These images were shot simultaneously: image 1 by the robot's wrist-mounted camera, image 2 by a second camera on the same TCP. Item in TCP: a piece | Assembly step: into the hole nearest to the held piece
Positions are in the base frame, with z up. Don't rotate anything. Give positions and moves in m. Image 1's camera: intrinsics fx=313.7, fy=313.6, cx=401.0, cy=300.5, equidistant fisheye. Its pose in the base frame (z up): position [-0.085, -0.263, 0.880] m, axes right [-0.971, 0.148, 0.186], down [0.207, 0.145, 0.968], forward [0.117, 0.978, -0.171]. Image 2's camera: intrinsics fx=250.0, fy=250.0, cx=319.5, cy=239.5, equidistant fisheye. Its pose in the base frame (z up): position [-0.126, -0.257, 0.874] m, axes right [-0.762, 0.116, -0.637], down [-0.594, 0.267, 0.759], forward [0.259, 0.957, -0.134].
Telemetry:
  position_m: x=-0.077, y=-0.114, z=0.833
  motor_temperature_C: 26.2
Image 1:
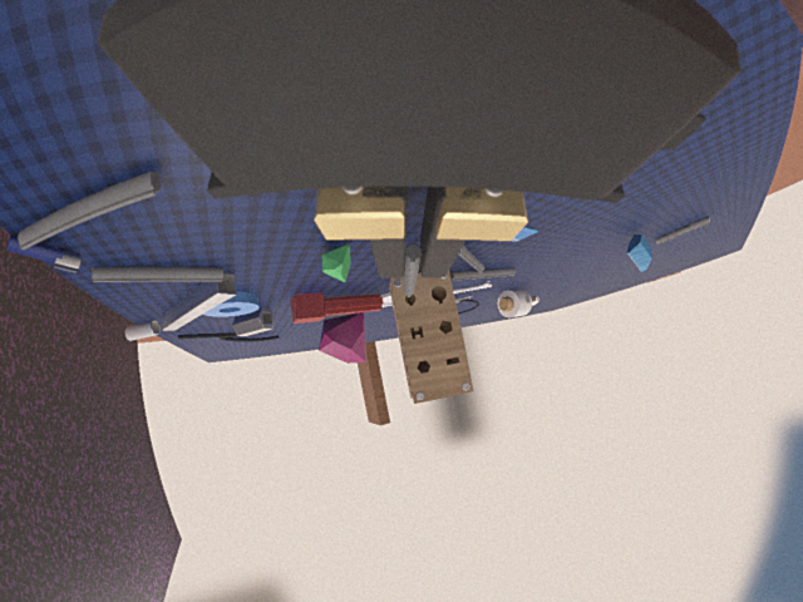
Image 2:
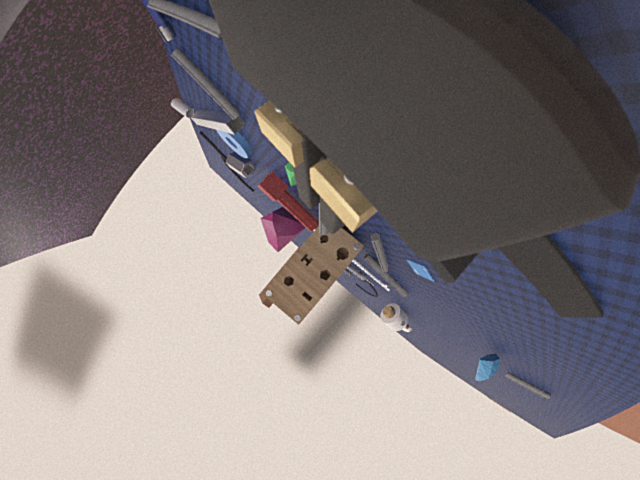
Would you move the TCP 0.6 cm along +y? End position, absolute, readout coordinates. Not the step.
x=-0.077, y=-0.108, z=0.833
